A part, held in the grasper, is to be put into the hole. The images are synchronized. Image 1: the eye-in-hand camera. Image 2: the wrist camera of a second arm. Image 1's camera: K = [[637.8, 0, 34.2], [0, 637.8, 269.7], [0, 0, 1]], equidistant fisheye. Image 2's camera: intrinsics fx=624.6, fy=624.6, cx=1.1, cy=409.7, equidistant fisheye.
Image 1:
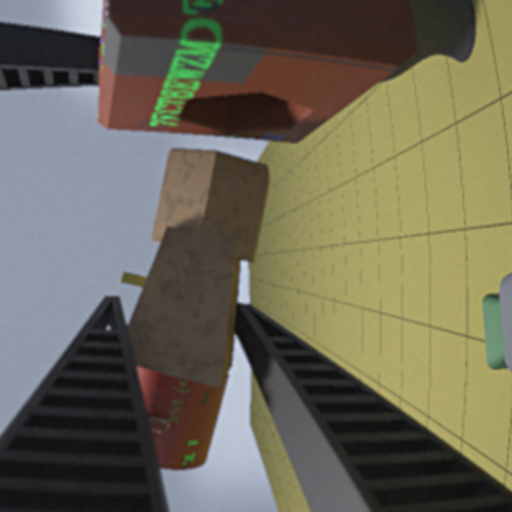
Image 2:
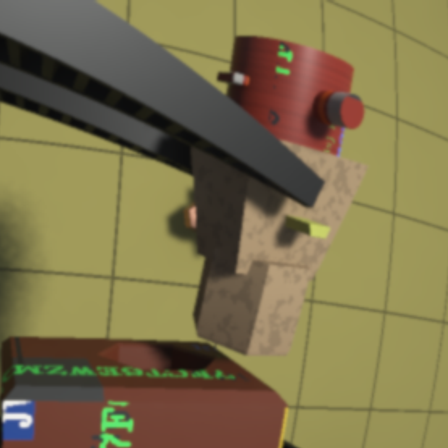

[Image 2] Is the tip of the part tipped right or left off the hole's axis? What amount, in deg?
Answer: 8 degrees left

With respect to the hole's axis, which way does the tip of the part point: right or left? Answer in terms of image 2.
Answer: Left

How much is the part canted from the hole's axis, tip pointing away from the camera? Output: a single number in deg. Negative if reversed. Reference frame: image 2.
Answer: 7

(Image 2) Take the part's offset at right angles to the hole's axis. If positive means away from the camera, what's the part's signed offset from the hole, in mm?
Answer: +5.7 mm

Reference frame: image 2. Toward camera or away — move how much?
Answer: 5.7 mm toward the camera.

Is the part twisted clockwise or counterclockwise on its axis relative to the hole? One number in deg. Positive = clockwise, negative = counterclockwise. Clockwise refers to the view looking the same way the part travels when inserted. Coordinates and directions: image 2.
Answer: -17

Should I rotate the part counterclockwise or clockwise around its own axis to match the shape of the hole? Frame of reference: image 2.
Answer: Clockwise

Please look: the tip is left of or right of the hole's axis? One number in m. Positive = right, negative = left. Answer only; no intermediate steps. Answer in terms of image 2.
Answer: 0.0161
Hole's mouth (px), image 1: [242, 114]
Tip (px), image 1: [222, 161]
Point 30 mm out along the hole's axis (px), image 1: [239, 290]
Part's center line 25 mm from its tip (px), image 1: [197, 286]
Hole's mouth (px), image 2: [157, 355]
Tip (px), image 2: [238, 337]
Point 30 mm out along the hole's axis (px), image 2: [167, 205]
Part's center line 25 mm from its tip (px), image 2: [266, 218]
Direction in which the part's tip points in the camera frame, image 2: [-0.11, 0.88, 0.46]
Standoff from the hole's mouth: 0.0045 m
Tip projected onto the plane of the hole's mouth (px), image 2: [236, 358]
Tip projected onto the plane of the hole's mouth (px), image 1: [222, 138]
